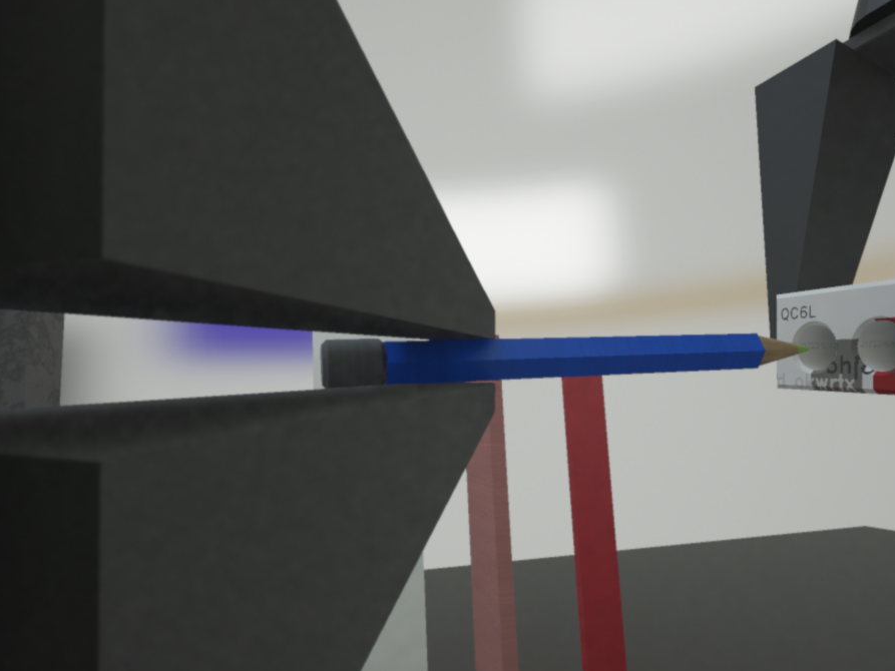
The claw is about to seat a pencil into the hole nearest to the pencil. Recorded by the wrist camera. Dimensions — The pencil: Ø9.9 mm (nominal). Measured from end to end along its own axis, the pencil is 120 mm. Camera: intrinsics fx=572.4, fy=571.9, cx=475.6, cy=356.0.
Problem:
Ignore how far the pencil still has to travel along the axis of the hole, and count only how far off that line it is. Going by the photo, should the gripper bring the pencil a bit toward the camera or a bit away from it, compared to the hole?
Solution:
A bit away from the camera, 2.3 mm.
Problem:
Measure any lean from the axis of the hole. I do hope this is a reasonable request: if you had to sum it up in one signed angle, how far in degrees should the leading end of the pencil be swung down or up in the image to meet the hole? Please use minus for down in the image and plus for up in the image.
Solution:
-2.0°
